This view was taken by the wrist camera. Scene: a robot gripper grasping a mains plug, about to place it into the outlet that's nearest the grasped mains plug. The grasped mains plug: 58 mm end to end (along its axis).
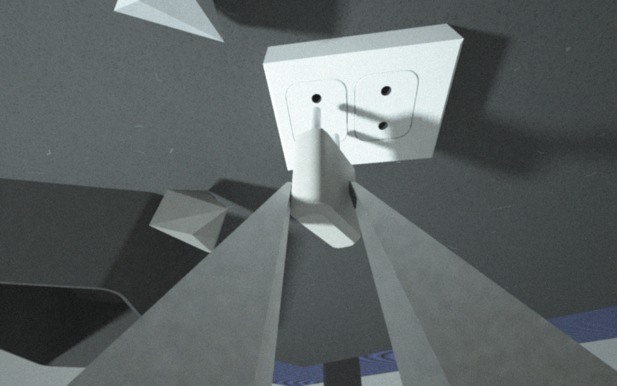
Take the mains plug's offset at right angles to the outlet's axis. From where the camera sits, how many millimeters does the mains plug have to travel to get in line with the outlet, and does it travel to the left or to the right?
3.6 mm, to the left
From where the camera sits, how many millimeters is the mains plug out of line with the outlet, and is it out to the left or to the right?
3.6 mm, to the right
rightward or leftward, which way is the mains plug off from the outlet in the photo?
rightward
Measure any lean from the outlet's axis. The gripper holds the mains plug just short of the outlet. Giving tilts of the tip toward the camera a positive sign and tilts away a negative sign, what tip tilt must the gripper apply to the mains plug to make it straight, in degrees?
-10°
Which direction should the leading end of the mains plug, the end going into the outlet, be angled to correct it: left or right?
left
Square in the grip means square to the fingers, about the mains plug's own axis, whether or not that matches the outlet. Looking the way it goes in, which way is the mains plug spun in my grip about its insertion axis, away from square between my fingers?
Counterclockwise
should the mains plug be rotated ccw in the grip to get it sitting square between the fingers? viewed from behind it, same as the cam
no
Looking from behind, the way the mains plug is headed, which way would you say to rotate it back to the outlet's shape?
Clockwise.
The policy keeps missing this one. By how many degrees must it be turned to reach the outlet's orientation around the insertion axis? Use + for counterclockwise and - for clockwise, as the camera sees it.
-25°
